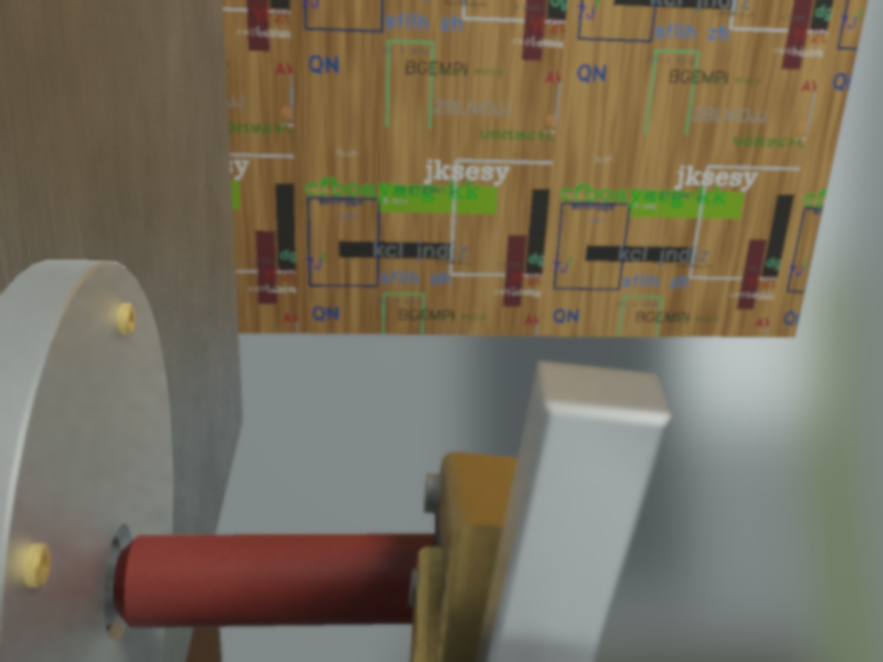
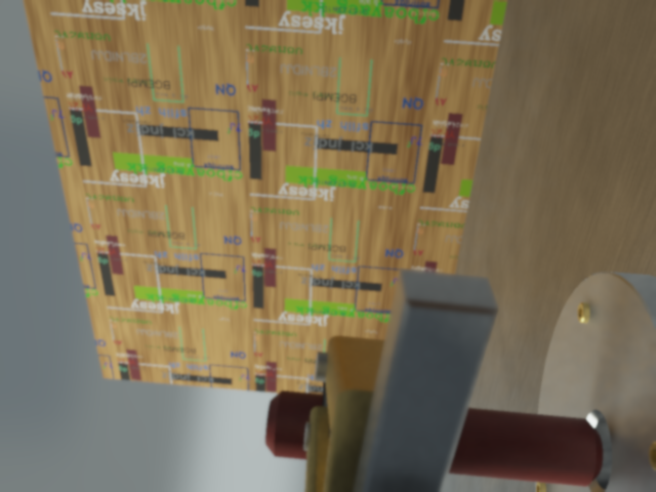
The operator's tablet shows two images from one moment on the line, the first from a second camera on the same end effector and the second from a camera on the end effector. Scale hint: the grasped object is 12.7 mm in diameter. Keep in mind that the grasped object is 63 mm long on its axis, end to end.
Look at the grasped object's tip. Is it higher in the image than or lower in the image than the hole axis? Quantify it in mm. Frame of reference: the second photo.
lower, 0.1 mm

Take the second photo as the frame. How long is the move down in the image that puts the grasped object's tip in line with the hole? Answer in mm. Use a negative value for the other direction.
-0.1

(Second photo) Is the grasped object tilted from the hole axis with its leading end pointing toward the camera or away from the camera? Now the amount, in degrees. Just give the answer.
0°
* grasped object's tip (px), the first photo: [121, 581]
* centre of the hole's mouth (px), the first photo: [120, 582]
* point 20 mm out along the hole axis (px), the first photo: [264, 580]
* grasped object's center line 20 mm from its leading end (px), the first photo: [265, 579]
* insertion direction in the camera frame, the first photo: [-1.00, -0.01, -0.09]
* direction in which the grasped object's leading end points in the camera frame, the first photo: [-1.00, -0.02, -0.09]
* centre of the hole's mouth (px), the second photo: [596, 452]
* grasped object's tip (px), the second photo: [594, 453]
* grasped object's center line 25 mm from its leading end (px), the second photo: [464, 440]
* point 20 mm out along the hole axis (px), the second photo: [491, 443]
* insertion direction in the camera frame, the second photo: [1.00, 0.08, -0.03]
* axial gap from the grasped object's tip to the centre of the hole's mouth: 0.2 mm
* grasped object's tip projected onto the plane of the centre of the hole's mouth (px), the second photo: [595, 453]
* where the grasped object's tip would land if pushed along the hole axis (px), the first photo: [119, 581]
